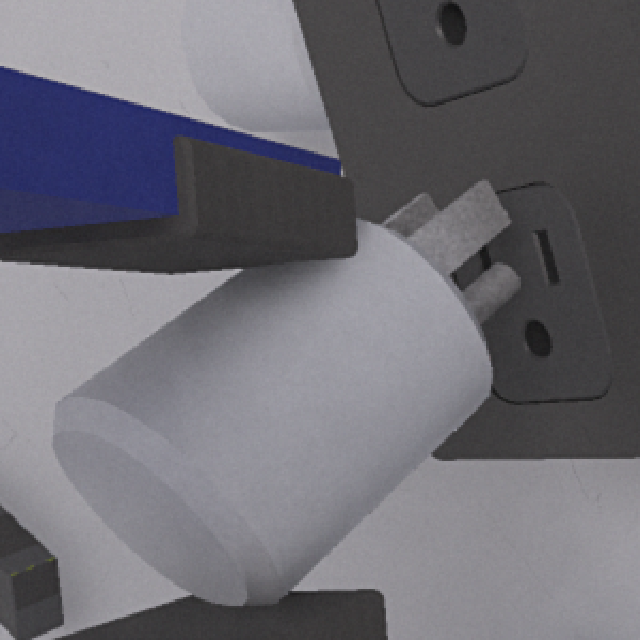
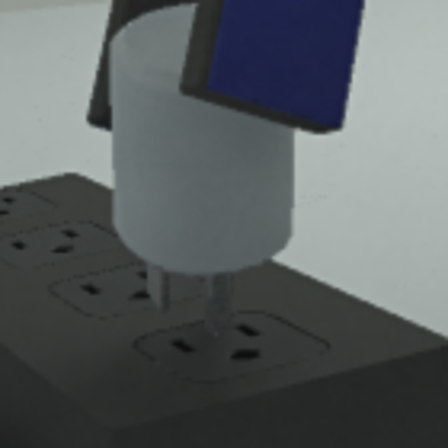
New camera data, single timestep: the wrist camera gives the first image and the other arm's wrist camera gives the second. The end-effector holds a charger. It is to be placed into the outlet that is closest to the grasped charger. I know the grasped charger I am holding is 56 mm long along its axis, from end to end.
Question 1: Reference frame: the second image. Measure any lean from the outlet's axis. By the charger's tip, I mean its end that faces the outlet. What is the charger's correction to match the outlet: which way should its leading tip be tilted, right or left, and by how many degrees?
Right, 7 degrees

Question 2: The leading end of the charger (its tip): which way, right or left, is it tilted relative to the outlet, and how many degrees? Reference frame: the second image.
Left, 7°

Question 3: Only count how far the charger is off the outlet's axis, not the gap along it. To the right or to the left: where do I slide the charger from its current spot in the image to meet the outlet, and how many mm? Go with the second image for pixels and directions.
To the right, 3.7 mm

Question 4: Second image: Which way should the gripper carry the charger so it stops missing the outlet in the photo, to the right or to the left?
It should carry it to the right.

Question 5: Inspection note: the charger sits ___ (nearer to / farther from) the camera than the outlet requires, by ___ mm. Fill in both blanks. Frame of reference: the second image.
Farther from, 8.6 mm

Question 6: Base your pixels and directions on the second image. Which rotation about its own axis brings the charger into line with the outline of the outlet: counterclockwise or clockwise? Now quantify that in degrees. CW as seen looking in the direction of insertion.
counterclockwise, 1 degree

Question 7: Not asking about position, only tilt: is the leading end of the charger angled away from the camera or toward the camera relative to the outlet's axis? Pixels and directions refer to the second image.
away

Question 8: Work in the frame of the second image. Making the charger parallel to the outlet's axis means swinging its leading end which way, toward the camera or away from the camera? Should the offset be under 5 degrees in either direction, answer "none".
toward

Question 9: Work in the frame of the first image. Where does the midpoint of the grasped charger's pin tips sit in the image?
x=486, y=239

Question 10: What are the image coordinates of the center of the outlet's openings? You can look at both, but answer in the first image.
x=525, y=299

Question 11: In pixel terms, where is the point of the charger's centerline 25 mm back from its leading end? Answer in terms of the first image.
x=356, y=348

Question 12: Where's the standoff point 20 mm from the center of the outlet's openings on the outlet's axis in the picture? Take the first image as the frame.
x=409, y=337

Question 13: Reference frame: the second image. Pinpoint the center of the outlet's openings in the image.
x=228, y=345

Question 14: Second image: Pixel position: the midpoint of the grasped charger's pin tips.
x=202, y=310

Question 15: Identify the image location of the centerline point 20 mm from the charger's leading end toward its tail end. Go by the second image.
x=202, y=217

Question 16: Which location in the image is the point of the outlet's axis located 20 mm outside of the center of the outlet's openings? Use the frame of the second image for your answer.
x=213, y=233

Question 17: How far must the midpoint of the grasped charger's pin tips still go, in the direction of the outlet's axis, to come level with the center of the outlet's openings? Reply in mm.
3.8 mm

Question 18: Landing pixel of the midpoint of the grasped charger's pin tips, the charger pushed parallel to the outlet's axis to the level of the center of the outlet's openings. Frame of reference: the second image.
x=205, y=331

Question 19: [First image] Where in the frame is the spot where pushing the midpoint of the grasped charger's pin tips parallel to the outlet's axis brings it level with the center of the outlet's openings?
x=507, y=233
